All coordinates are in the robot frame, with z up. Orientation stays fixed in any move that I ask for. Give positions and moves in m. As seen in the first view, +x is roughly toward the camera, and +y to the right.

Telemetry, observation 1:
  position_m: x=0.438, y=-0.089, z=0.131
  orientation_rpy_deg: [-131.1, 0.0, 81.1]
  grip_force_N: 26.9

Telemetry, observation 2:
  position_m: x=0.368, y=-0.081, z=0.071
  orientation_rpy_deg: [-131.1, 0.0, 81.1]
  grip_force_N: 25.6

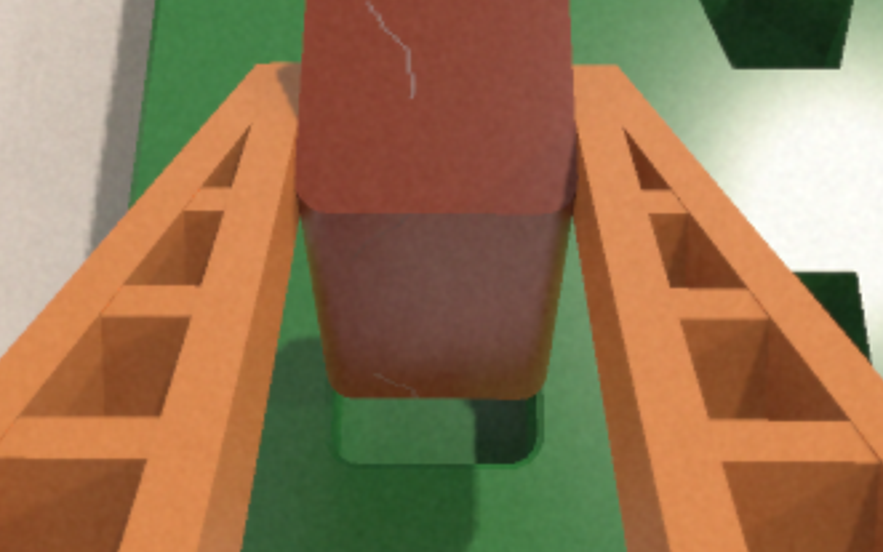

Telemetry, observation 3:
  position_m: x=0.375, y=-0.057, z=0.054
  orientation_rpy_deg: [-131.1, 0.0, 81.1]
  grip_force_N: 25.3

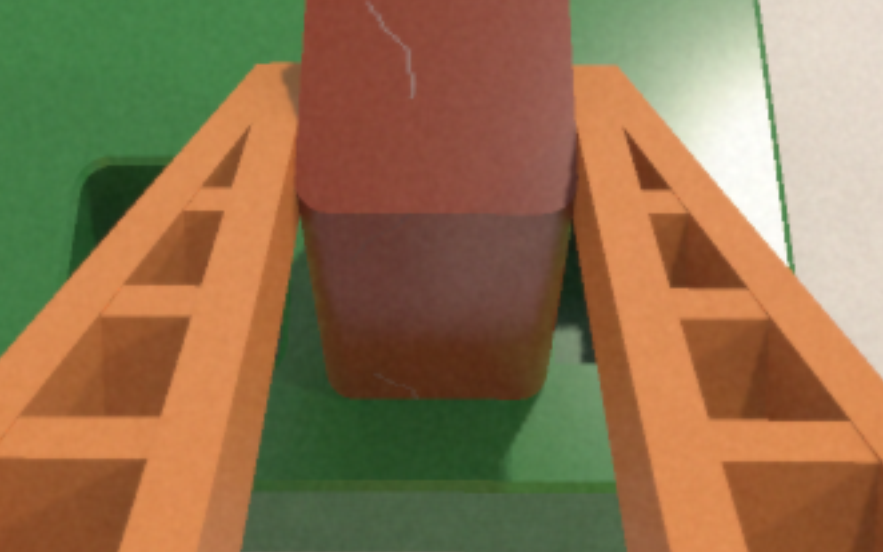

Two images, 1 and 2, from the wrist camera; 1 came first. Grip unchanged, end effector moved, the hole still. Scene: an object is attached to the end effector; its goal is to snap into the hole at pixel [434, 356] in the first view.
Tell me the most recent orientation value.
[-131.1, 0.0, 81.1]
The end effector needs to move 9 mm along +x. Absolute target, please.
x=0.384, y=-0.057, z=0.054
